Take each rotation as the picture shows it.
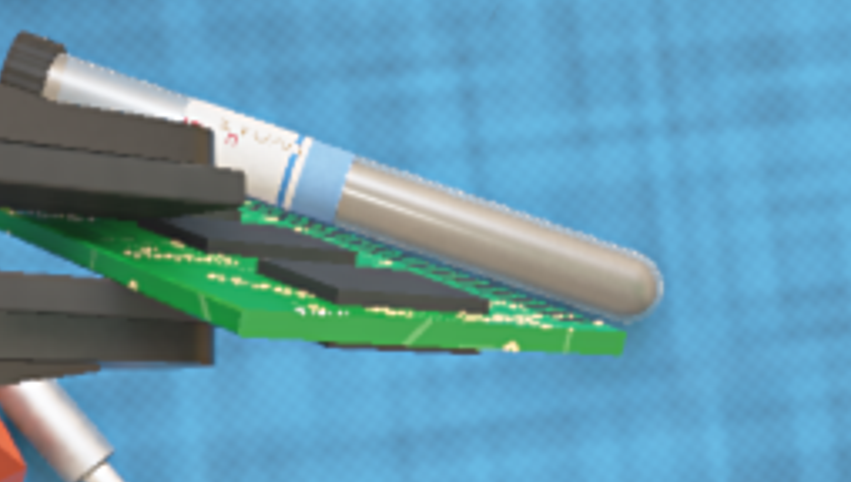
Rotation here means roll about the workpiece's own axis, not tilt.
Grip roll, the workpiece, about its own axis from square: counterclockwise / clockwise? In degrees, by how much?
clockwise, 16°
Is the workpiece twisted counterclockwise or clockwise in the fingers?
clockwise
